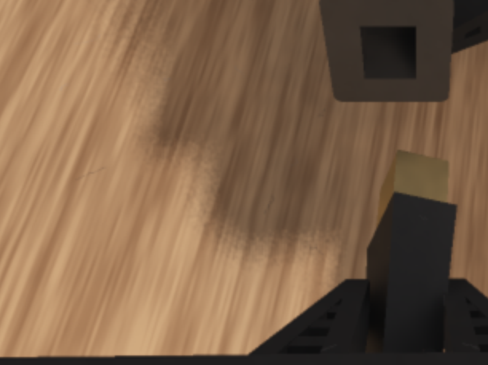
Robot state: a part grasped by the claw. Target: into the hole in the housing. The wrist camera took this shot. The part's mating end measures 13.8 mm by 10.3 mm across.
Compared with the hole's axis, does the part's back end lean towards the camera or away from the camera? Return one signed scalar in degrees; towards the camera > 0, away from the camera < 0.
-1
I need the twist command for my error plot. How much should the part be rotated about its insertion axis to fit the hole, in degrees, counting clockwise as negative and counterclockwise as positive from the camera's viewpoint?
16°
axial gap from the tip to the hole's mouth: 0.020 m
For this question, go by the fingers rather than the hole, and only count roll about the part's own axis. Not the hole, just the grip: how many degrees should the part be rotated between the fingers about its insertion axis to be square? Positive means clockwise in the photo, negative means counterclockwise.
-16°
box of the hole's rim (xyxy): [359, 25, 416, 78]
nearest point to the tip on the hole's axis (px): (387, 133)
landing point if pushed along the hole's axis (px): (413, 96)
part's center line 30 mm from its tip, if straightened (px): (414, 311)
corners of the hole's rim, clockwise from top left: (359, 25), (415, 26), (416, 78), (364, 78)
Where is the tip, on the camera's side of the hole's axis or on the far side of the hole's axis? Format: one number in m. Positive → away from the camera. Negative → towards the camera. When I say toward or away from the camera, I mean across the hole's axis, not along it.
0.012
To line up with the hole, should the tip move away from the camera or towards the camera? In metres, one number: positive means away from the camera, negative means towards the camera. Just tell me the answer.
-0.012
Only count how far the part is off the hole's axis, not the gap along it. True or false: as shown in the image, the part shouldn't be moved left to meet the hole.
False
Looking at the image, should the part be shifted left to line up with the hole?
Yes
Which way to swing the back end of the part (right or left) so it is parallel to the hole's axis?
right
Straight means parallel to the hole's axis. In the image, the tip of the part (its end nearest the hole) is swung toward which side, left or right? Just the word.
right
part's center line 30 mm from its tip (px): (403, 312)
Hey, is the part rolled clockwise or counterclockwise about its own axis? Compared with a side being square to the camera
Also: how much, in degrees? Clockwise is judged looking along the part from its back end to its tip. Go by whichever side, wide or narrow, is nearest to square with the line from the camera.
clockwise, 13°
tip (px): (413, 173)
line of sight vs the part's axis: 55°
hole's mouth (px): (389, 53)
